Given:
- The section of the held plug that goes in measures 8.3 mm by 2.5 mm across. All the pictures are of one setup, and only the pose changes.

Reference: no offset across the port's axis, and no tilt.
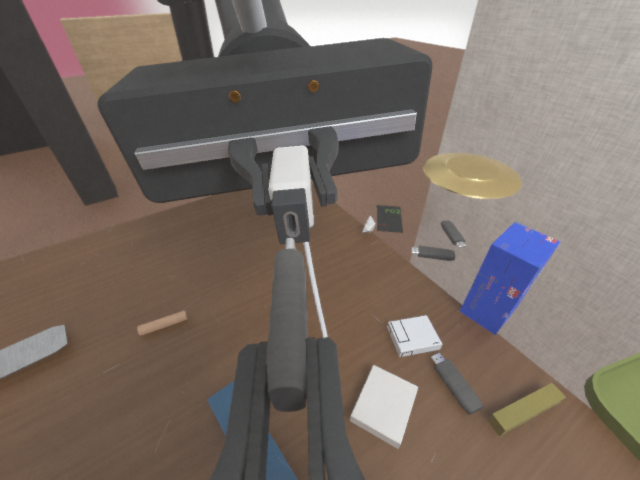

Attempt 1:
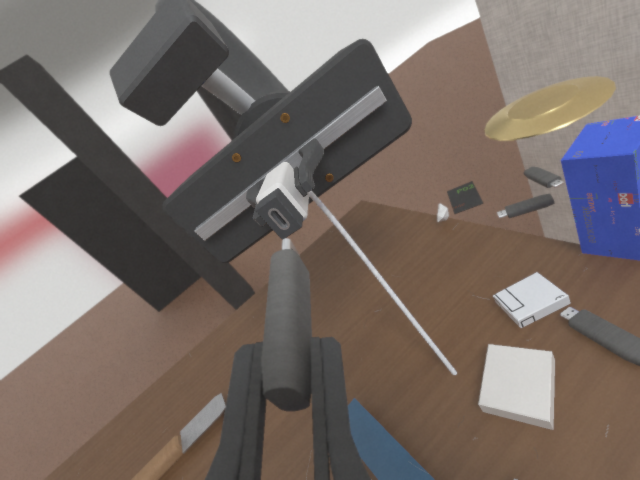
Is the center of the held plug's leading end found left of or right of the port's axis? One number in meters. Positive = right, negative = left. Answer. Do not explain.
0.0057
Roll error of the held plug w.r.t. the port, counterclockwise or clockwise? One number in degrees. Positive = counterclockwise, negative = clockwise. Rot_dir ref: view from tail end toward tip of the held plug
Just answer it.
-15
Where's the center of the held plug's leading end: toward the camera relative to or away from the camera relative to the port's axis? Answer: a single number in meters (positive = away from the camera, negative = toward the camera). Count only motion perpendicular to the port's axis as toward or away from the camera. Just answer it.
-0.0072
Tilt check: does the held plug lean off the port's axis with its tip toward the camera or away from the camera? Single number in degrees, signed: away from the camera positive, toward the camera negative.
-9
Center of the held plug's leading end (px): (291, 248)
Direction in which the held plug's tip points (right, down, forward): [-0.05, -0.66, 0.75]
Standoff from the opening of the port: 0.0287 m

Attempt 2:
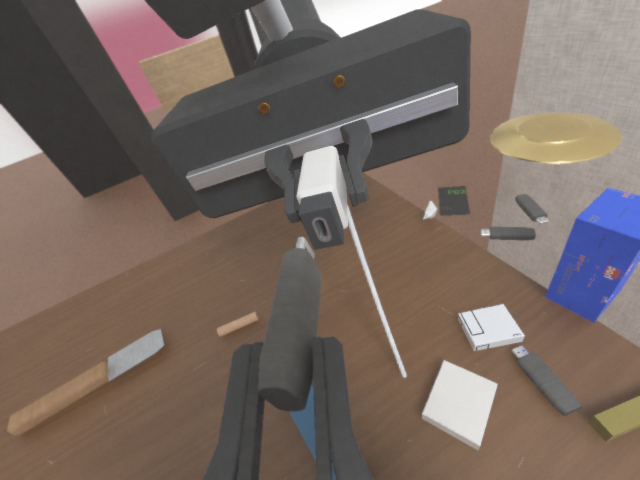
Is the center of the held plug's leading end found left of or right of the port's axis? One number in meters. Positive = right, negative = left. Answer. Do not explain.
-0.0043
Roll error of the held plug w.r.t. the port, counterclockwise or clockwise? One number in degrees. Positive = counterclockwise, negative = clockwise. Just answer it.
7
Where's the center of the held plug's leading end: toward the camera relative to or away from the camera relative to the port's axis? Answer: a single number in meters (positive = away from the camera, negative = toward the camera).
-0.0012
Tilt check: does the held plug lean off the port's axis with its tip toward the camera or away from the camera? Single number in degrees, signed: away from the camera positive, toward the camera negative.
0
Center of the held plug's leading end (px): (306, 246)
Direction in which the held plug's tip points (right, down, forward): [0.07, -0.67, 0.74]
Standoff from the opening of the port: 0.0094 m

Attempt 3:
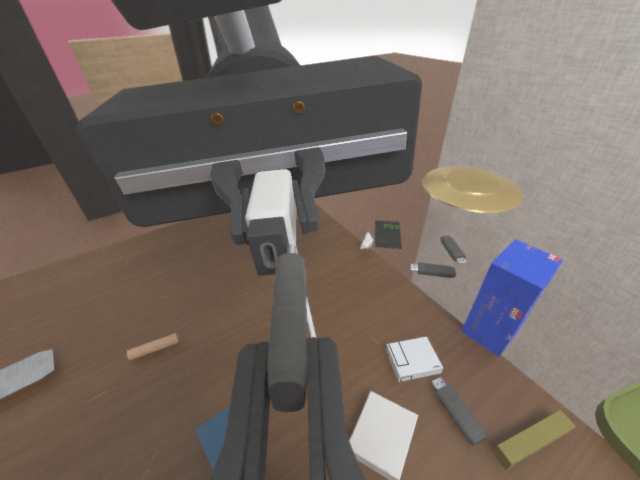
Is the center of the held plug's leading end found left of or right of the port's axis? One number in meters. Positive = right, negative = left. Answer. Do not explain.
0.0065
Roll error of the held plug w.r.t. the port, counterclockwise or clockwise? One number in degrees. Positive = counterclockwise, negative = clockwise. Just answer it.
-4
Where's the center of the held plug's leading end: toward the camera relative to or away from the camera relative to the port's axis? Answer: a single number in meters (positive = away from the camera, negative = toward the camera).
-0.0013
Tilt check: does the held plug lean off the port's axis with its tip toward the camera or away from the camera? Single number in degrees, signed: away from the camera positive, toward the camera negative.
3
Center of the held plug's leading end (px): (292, 254)
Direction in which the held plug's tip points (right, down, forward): [-0.05, -0.59, 0.81]
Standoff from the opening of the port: 0.0003 m
